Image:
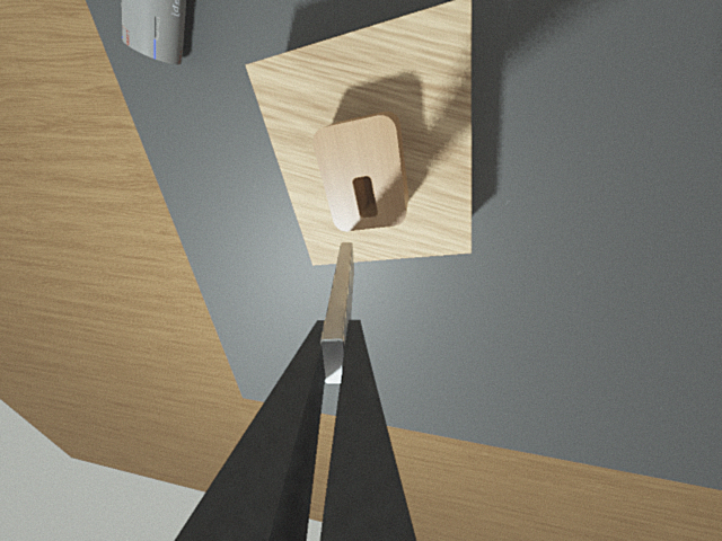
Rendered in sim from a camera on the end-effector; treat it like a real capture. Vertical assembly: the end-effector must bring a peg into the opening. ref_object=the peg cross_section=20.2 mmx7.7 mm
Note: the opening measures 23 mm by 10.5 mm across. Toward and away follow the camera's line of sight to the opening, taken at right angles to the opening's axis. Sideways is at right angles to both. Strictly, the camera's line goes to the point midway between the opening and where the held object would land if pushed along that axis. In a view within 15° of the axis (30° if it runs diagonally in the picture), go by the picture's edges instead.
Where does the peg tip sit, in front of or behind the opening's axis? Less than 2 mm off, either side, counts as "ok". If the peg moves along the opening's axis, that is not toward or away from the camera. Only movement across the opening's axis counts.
behind
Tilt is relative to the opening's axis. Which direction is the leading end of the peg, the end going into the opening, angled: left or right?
left
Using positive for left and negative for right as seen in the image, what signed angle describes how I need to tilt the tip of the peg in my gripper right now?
-7°
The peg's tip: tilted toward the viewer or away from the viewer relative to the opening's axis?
away
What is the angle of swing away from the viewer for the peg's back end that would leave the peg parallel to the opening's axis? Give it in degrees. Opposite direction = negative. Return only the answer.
10
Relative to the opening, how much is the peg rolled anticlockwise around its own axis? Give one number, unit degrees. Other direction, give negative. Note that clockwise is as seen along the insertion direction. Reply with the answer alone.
-9
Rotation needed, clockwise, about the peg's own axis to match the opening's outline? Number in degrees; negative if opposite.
-9
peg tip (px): (347, 257)
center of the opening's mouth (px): (365, 197)
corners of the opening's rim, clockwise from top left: (351, 178), (370, 175), (378, 216), (360, 218)
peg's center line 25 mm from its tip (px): (344, 277)
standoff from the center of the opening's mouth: 5 mm
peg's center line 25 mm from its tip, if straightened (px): (336, 281)
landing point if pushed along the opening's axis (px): (349, 253)
